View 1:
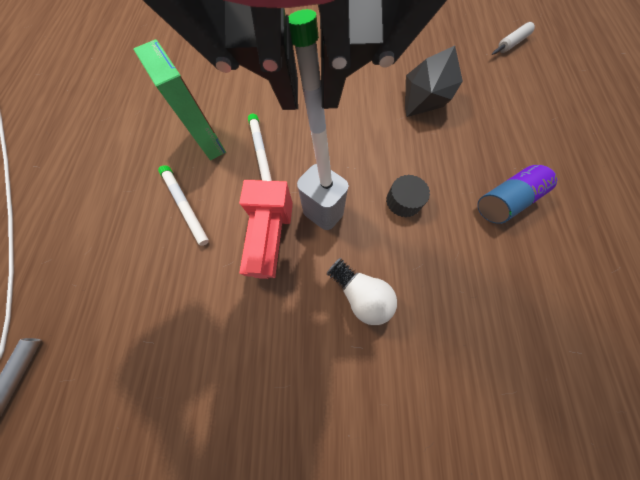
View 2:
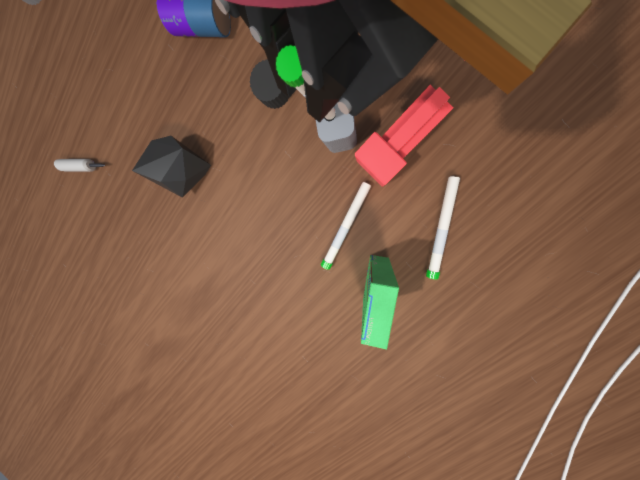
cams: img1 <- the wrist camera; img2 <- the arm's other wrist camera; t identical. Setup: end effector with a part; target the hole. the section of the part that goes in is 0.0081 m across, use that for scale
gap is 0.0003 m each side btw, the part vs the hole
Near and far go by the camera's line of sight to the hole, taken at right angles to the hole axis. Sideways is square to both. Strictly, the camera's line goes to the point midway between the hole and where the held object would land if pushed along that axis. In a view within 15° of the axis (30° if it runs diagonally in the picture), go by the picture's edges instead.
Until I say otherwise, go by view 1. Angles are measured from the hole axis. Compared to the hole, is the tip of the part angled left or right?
Right.
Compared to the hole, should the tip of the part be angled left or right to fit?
Left.
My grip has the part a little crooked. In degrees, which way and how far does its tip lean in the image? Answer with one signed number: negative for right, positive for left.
-6°
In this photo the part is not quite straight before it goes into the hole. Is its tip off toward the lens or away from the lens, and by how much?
Toward the lens, 6°
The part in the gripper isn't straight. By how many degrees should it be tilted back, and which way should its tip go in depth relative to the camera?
6°, tip away from the camera
